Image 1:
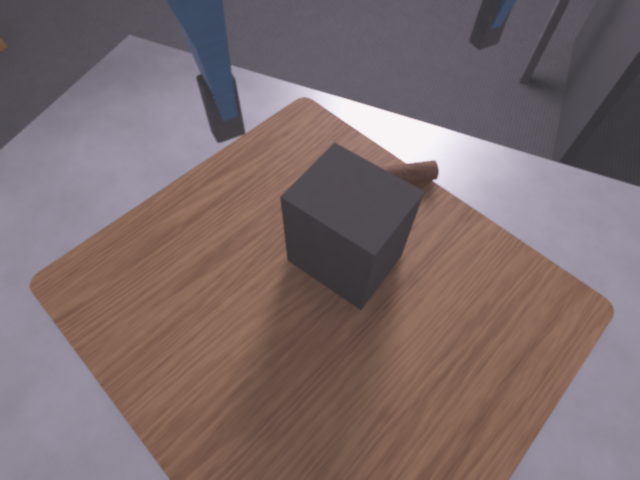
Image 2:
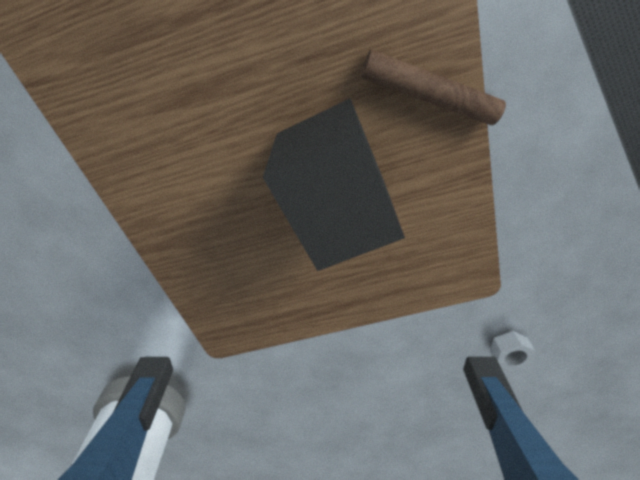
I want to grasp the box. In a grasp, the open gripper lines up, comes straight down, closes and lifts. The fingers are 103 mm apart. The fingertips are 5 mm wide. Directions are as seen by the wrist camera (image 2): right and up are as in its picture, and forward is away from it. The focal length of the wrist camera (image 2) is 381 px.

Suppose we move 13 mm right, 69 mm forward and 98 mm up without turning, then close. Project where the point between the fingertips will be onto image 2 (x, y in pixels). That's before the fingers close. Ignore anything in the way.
[343, 138]

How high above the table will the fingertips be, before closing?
59 mm

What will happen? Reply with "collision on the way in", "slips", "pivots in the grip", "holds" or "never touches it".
slips

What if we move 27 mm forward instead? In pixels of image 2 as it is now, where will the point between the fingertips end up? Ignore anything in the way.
[318, 343]

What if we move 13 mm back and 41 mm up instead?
[318, 247]

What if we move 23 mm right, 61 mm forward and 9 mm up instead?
[364, 306]

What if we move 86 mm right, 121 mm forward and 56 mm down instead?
[447, 389]
